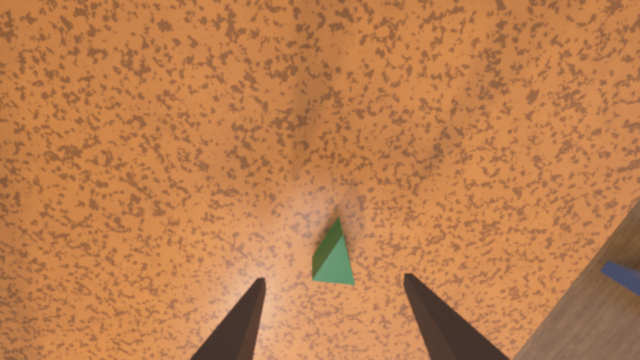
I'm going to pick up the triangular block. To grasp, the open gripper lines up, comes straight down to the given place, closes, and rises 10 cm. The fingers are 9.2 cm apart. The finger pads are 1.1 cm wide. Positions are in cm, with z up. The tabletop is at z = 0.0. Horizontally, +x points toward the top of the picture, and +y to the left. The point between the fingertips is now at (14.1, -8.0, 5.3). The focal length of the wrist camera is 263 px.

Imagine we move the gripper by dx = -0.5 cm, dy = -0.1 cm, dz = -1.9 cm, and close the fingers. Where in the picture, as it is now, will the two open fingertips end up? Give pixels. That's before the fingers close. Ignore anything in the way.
(272, 271) and (396, 267)

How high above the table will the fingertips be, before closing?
3.4 cm

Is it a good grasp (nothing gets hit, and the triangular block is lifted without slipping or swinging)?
No.

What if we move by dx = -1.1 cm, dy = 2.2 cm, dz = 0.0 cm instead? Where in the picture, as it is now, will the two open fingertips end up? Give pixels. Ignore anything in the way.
(234, 297) and (369, 293)

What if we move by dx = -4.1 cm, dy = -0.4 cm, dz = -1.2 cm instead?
(277, 316) and (398, 313)
